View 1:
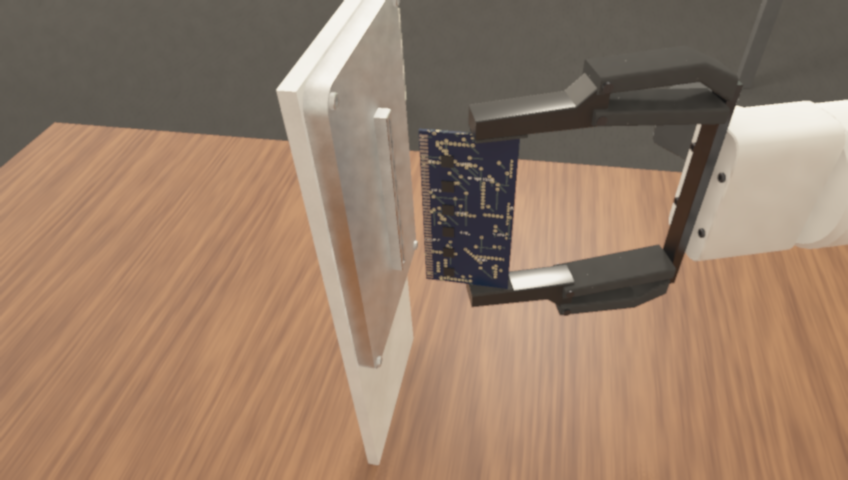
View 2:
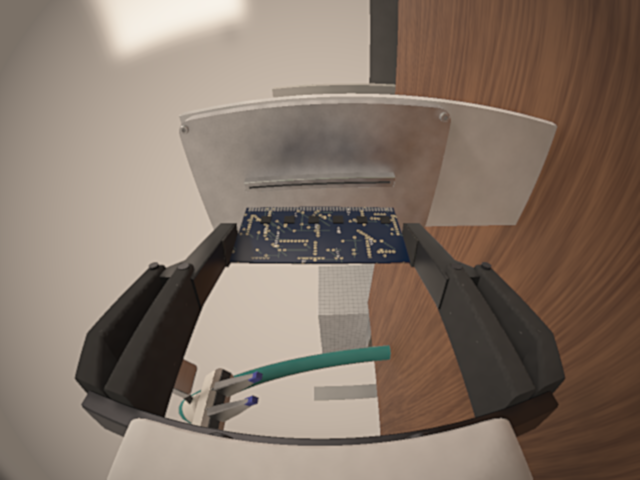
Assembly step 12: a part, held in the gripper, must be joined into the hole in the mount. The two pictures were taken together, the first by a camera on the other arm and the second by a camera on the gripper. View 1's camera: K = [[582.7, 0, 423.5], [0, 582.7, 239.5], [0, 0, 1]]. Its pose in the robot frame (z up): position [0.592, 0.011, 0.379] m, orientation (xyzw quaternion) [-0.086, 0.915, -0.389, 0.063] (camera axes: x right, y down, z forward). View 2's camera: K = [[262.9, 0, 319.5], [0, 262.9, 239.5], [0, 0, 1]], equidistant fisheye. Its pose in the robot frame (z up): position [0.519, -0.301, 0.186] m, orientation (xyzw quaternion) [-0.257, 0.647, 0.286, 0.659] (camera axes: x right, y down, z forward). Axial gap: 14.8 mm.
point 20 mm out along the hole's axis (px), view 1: (436, 202)
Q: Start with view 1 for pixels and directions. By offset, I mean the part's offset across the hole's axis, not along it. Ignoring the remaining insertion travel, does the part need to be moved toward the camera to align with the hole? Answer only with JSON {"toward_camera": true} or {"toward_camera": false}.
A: {"toward_camera": false}
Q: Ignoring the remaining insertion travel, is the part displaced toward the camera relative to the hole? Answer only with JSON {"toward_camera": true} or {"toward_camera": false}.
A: {"toward_camera": true}
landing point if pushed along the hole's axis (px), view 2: (319, 193)
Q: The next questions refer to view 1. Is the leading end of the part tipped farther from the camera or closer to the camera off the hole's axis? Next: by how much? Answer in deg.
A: 0 degrees
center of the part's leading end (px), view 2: (319, 207)
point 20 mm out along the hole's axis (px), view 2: (319, 202)
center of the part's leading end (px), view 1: (422, 211)
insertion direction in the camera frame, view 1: [-0.98, -0.11, 0.18]
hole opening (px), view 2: (319, 183)
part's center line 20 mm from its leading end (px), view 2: (319, 229)
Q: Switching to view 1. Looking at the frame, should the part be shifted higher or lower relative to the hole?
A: Higher
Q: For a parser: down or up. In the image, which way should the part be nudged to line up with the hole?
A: up
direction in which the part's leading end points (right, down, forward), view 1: [-0.98, -0.11, 0.18]
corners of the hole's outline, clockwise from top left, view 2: (251, 186), (387, 181), (387, 183), (252, 188)
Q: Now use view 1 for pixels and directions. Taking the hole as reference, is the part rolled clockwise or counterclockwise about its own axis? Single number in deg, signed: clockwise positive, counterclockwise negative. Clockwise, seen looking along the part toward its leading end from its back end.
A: 3
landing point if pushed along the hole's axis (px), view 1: (393, 208)
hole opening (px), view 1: (397, 198)
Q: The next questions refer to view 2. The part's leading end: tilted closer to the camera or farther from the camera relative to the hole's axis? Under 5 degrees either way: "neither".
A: neither
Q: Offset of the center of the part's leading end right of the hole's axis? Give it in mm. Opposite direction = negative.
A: 0.6
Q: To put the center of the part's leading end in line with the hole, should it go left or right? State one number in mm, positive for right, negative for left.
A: -0.6
